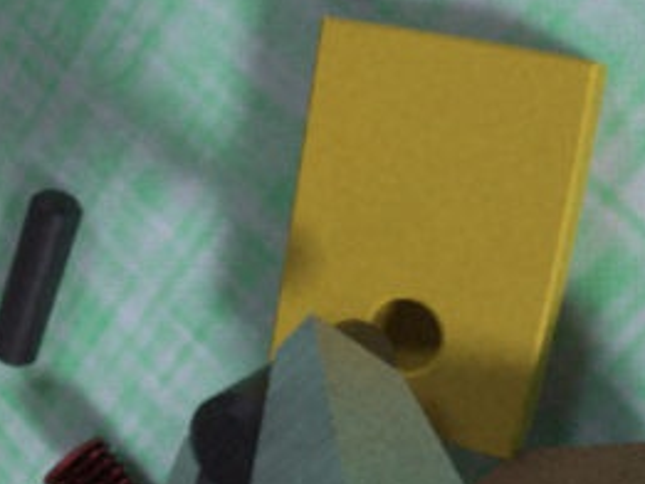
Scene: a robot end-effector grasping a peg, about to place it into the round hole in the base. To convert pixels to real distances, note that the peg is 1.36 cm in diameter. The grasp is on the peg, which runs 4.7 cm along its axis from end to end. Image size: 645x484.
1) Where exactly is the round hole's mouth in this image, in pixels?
[403, 336]
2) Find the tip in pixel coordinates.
[360, 356]
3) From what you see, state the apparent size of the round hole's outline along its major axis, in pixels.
75
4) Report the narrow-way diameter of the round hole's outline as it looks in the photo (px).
70
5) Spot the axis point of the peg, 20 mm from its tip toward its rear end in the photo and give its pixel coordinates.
[313, 389]
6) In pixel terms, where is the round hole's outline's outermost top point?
[404, 299]
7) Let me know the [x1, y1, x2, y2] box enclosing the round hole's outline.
[367, 299, 439, 372]
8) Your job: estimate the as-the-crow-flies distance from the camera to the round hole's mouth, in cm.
17.1 cm
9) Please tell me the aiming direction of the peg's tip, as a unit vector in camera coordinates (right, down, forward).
[0.43, -0.14, 0.89]
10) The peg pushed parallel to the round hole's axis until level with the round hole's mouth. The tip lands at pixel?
[396, 328]
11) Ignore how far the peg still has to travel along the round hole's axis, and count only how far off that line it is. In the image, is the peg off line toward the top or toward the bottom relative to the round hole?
Toward the top
